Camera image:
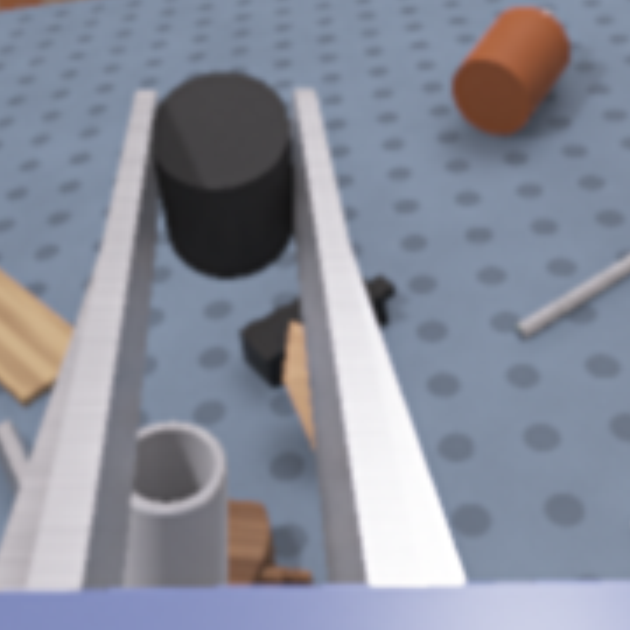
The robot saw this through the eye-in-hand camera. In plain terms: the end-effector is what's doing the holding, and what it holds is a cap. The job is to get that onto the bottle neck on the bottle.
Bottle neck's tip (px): [169, 464]
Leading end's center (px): [231, 219]
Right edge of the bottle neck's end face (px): [226, 462]
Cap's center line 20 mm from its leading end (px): [219, 129]
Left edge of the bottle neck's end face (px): [111, 466]
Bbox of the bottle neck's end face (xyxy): [111, 421, 226, 512]
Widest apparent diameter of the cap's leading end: 131 px
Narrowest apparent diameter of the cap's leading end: 115 px
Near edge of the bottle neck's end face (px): [167, 512]
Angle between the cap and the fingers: 67°
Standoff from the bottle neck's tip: 20.8 mm
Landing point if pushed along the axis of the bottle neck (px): [231, 349]
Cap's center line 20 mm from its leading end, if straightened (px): [231, 88]
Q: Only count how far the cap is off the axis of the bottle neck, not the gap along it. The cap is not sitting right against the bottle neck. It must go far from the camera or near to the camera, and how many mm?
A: Near to the camera, by 20.7 mm.
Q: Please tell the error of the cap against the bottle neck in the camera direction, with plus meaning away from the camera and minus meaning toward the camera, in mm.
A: +20.7 mm
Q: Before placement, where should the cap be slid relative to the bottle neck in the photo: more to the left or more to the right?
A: It should be slid more to the left.
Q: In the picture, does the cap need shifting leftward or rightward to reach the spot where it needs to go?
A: It needs shifting leftward.
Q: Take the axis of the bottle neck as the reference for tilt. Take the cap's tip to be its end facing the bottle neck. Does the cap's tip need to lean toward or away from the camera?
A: It needs to lean toward the camera.
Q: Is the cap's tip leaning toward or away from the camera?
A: It's leaning away from the camera.
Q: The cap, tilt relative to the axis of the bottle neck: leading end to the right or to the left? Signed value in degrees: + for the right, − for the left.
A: 5
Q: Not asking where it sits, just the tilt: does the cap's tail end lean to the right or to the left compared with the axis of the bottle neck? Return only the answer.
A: Left
